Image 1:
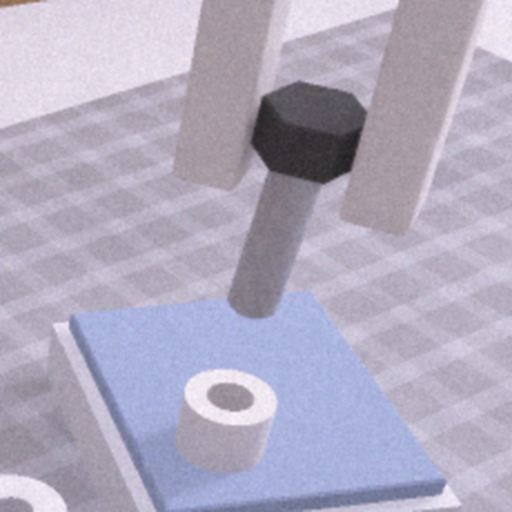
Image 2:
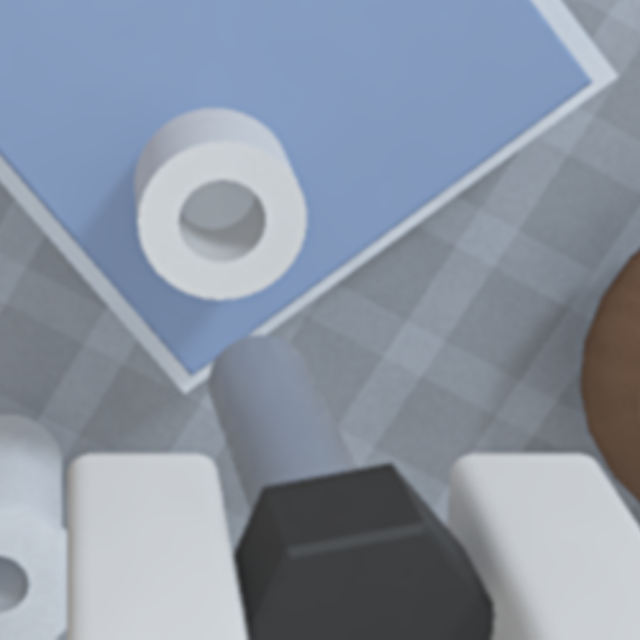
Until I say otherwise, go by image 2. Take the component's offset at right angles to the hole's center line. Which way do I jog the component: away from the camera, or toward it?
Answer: toward
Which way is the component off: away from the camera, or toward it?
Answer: away
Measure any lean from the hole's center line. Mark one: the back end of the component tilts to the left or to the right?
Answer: right
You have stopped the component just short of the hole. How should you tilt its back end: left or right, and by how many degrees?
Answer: Left, 4°
